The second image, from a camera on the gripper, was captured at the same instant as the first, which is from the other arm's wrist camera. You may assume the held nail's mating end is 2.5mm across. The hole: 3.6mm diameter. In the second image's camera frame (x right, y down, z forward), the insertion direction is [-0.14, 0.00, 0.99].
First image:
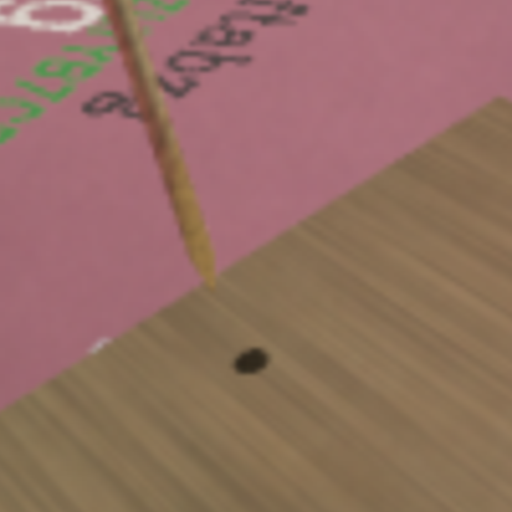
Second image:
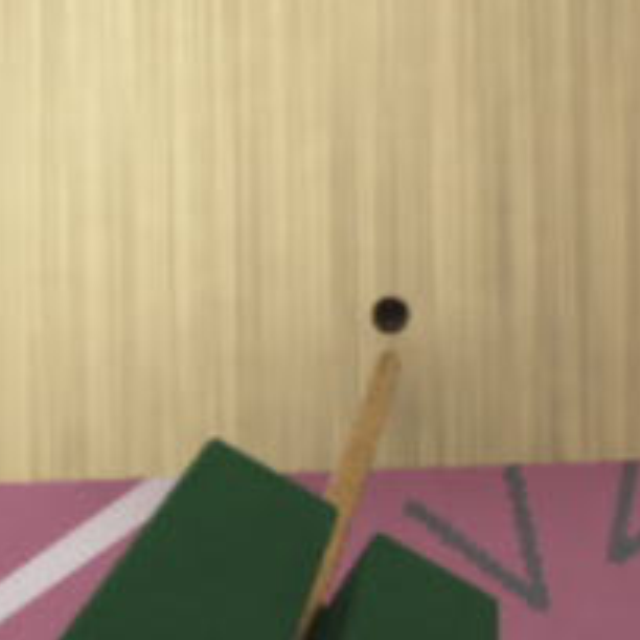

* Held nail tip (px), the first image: (213, 290)
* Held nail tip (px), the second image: (393, 350)
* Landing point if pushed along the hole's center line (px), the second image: (394, 342)
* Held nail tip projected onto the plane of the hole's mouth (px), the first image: (234, 351)
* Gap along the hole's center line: 7.9 mm
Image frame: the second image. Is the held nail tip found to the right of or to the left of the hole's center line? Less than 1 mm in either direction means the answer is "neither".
neither
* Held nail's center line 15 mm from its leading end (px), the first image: (165, 145)
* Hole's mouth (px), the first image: (251, 361)
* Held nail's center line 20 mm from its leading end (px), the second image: (364, 432)
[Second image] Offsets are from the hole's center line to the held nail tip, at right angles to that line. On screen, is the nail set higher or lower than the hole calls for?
lower
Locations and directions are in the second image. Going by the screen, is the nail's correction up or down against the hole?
The correction is up on the screen.
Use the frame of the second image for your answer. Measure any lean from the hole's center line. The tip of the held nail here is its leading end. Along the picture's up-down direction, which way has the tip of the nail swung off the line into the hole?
Upward
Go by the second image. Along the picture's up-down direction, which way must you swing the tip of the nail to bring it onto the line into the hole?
Downward
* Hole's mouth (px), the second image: (390, 315)
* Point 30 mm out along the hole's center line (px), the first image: (165, 104)
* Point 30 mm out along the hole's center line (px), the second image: (384, 344)
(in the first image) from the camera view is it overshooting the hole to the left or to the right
to the left
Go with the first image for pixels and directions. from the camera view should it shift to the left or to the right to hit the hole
to the right
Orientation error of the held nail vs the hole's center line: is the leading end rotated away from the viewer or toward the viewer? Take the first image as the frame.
Toward
